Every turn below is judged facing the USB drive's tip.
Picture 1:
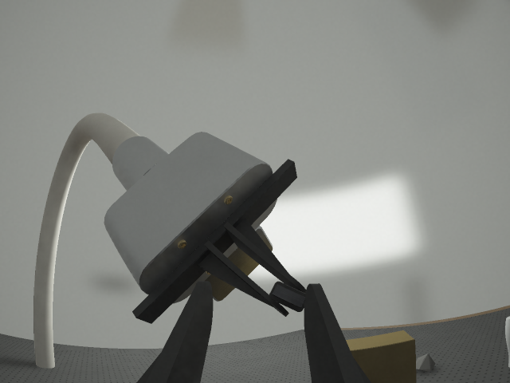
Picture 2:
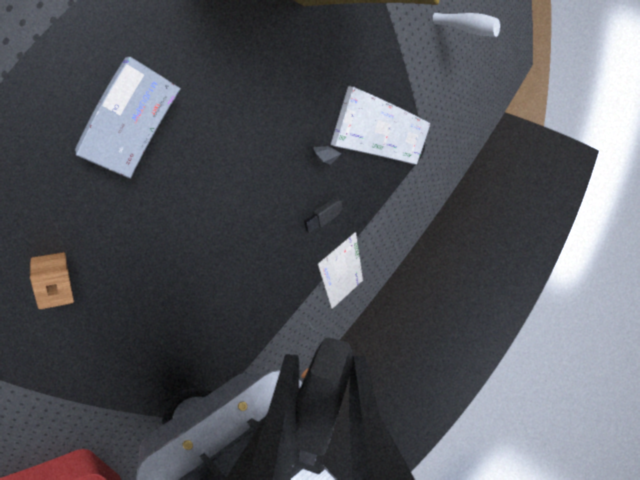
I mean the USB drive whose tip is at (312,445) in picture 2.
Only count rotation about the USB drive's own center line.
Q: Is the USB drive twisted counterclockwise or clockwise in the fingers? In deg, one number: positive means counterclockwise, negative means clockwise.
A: 14.8
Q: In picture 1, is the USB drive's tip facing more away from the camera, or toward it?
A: toward
